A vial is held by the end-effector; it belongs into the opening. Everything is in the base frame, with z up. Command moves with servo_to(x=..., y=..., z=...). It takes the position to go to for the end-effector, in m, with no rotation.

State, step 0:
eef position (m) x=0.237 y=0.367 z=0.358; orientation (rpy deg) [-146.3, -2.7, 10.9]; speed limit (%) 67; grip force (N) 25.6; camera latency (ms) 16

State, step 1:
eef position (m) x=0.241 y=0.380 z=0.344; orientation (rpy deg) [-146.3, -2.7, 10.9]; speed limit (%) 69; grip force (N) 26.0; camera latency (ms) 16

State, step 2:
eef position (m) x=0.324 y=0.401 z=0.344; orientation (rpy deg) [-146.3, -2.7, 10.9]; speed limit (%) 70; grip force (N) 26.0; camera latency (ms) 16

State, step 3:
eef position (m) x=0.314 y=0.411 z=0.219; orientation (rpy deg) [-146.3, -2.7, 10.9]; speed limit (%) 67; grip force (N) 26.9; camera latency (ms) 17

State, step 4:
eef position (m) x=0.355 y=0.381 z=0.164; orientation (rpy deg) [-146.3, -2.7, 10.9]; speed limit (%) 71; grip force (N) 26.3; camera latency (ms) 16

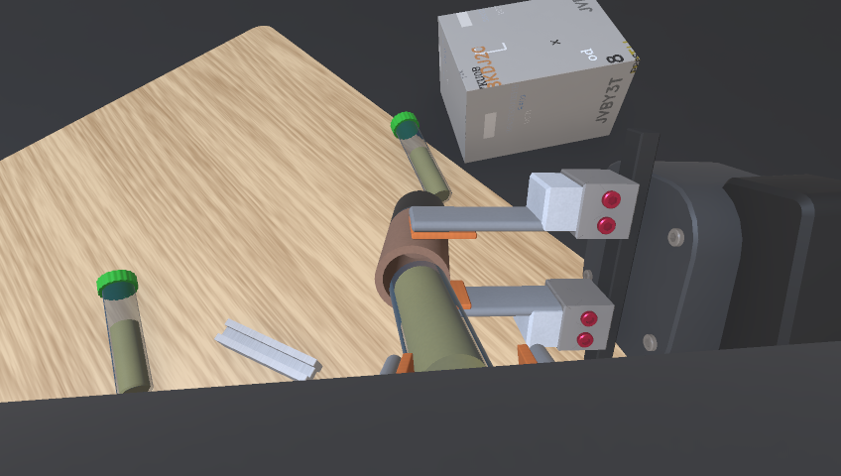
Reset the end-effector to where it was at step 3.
servo_to(x=0.314, y=0.411, z=0.219)
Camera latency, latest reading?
16 ms
